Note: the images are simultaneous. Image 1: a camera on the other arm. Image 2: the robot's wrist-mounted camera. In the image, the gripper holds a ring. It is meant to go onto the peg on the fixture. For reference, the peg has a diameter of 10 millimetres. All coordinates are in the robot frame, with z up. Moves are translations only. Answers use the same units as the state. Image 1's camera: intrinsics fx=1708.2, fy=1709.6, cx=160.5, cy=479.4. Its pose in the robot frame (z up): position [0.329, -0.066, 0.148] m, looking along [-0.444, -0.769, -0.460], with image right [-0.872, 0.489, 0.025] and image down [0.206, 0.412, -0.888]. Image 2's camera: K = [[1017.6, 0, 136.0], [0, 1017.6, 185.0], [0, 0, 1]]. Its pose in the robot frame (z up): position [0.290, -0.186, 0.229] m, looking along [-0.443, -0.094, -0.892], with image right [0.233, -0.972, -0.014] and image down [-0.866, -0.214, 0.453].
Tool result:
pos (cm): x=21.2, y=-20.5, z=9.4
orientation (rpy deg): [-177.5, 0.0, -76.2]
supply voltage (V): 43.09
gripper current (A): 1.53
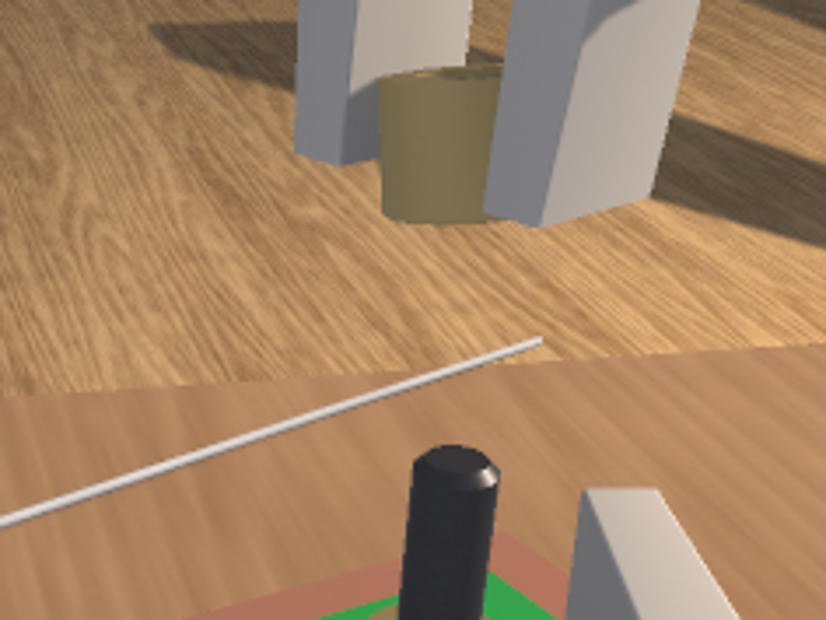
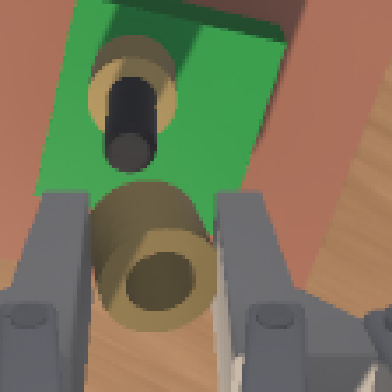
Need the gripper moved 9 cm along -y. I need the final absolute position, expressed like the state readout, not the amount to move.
x=21.2, y=-29.5, z=9.4
